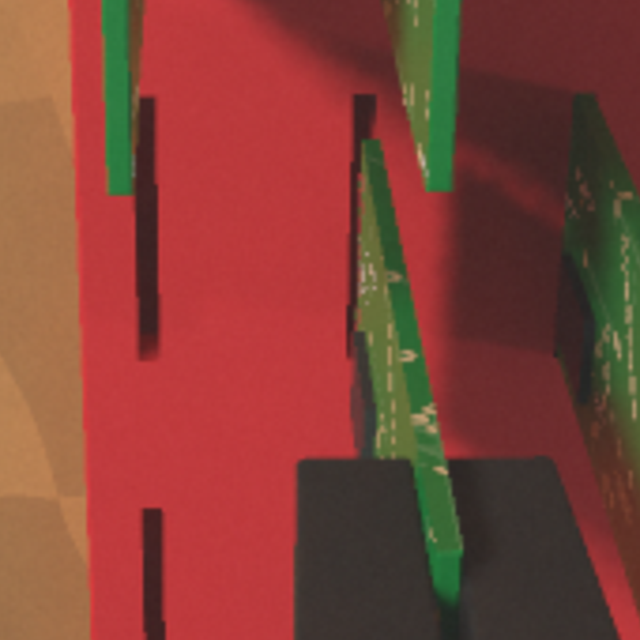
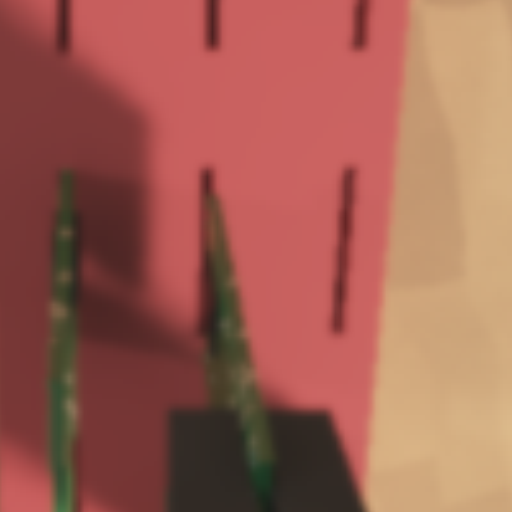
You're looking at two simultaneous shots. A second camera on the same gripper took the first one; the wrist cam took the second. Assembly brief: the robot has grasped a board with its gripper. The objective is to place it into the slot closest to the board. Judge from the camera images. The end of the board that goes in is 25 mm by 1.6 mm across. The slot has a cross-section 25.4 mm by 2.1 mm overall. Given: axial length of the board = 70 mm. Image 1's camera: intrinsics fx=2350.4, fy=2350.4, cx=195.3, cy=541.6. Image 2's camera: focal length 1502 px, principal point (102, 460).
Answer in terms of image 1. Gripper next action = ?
It's lined up and straight, so push it straight in.
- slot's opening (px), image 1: (360, 230)
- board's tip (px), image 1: (366, 275)
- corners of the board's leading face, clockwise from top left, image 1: (361, 137), (380, 137), (371, 405), (353, 405)
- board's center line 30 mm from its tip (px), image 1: (392, 433)
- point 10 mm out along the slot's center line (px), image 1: (367, 275)
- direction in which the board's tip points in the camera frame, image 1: [0.00, -0.49, 0.87]
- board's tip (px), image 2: (211, 281)
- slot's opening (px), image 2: (206, 254)
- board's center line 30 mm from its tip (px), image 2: (227, 383)
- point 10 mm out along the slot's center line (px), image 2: (210, 282)
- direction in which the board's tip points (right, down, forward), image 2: [0.00, -0.50, 0.86]
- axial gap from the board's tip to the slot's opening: 9.7 mm
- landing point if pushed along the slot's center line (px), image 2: (206, 253)
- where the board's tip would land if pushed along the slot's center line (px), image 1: (359, 232)
